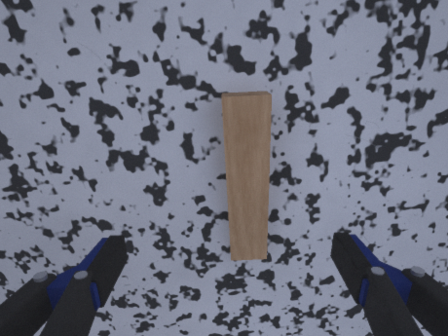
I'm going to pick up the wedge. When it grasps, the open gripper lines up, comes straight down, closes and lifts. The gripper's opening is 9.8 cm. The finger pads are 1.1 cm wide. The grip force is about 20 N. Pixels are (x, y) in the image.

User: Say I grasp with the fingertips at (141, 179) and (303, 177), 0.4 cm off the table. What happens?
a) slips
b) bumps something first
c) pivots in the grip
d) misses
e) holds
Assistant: e
